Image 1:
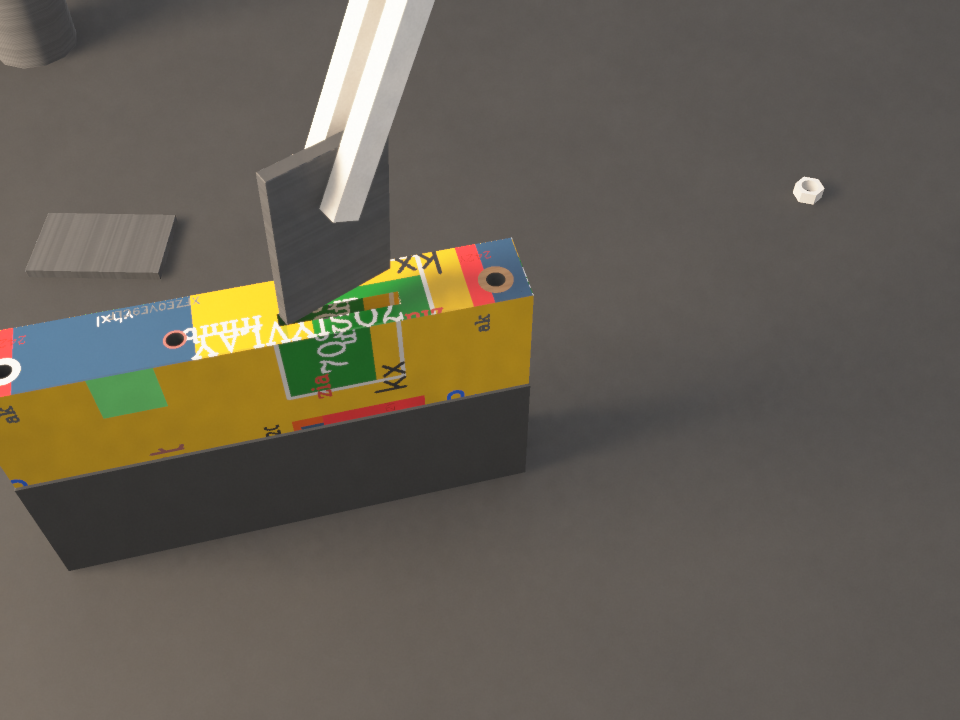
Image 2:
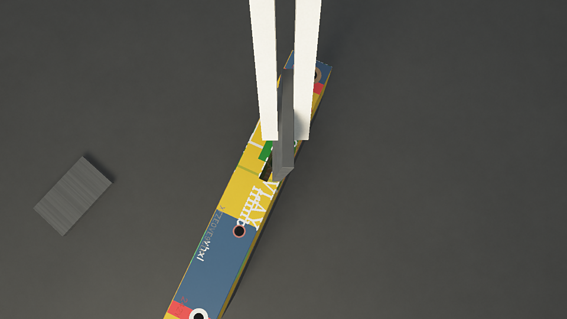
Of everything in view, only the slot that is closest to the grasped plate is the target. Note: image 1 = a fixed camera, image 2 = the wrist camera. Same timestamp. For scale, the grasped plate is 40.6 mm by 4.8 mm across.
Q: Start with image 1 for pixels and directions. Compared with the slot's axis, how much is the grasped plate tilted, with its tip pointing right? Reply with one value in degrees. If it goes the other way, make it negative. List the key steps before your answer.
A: Tip at [336, 292]
50 mm back along its center line: [326, 186]
If it were straight, that would be at [317, 177]
The difference has a component of 8.0 px right
At about 3.46 px/mm, that's 8.0 / 3.46 = 2.3 mm
Its rear end leans asin(2.3 / 50) = 3° that way, so its tip points left
So: -3

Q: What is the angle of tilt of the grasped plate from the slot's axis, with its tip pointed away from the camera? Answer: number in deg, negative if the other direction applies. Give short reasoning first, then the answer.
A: Tip at [336, 292]
50 mm back along its center line: [326, 186]
If it were straight, that would be at [317, 177]
The difference has a component of 9.9 px closer to the camera
At about 2.31 px/mm, that's 9.9 / 2.31 = 4.3 mm
Its rear end leans asin(4.3 / 50) = 5° that way, so its tip points farther from the camera
So: +5

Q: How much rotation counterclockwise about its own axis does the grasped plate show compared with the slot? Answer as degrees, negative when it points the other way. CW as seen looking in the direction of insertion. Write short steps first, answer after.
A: Across its tip, its midline runs from [283, 321] to [386, 264]
Matched to the slot, that would run from [274, 301] to [396, 282]
So it's rolled about 24° counterclockwise
So: +24
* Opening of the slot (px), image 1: [339, 308]
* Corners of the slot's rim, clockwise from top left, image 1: [276, 314], [397, 291], [401, 303], [278, 326]
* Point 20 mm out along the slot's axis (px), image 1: [332, 267]
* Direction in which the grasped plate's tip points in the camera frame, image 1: [-0.06, 0.56, 0.83]
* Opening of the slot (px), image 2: [276, 150]
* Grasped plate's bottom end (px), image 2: [276, 147]
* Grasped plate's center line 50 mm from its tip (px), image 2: [284, 126]
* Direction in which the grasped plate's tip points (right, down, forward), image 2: [-0.09, 0.15, 0.98]
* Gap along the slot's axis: 8.4 mm
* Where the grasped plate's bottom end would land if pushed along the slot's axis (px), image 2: [276, 150]
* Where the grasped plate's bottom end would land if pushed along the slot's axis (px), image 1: [338, 308]

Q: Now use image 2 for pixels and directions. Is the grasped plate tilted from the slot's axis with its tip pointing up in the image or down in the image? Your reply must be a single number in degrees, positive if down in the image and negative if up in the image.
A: 0

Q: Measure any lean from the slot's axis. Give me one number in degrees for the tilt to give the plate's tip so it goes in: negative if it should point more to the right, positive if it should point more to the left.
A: -6°

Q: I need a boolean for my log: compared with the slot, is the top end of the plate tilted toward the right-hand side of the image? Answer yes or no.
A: yes
